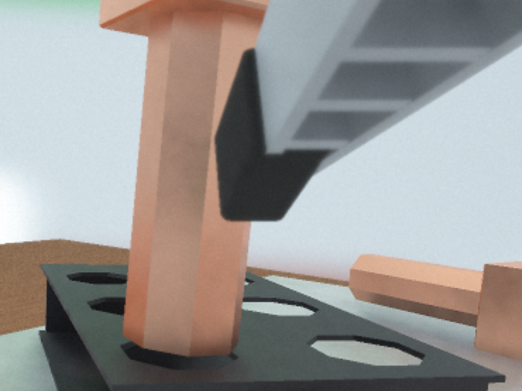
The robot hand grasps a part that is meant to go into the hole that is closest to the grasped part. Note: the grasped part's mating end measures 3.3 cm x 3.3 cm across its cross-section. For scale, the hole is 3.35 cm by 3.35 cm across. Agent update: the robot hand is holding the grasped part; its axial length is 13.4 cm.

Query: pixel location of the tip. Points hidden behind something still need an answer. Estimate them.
[180, 339]

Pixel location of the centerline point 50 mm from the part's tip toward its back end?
[196, 176]

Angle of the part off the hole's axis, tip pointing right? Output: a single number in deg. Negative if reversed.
-2

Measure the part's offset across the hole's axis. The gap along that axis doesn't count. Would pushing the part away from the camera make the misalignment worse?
Yes

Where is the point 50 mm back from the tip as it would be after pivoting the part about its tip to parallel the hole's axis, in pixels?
[190, 176]

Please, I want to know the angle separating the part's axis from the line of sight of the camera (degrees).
75 deg

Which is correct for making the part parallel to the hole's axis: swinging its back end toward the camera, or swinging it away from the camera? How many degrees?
Toward, 1 deg

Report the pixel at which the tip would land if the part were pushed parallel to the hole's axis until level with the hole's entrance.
[179, 348]

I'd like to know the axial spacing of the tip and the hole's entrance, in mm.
3 mm

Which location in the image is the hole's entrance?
[178, 351]

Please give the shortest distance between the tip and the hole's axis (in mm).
3 mm
